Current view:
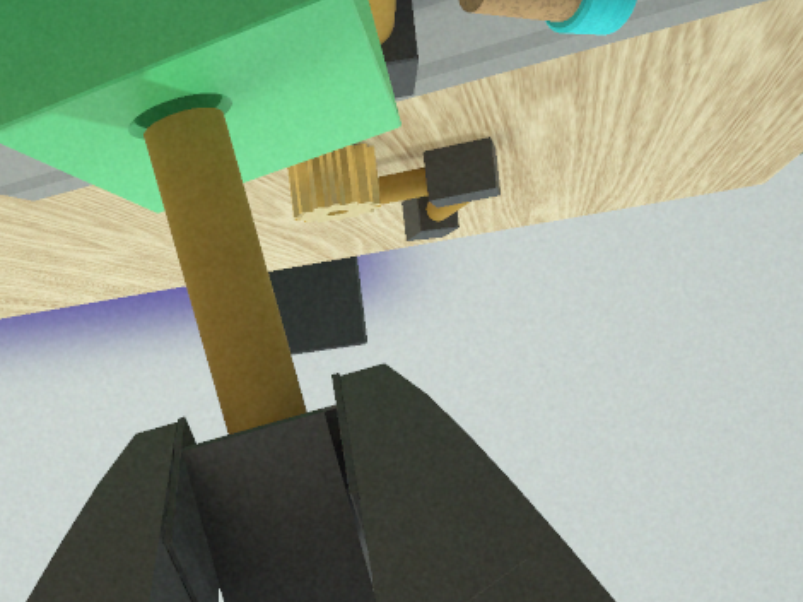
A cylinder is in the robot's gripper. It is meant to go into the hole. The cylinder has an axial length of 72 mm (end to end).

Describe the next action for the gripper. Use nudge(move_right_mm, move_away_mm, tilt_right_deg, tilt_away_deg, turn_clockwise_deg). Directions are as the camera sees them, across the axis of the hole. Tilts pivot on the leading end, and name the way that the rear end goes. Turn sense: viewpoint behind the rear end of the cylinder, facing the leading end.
nudge(-0.2, 0.0, 0, 0, 0)
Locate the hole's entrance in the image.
[180, 117]
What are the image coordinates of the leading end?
[183, 125]
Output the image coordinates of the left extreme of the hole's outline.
[136, 130]
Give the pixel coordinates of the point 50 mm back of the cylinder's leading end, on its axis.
[278, 461]
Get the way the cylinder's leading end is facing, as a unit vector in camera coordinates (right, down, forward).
[-0.27, -0.96, -0.04]
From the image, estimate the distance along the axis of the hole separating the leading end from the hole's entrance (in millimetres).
1.3 mm
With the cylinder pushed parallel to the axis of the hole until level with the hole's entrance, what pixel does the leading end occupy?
[181, 116]
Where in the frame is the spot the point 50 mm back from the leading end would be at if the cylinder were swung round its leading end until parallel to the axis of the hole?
[276, 461]
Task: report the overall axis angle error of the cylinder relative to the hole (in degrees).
0°
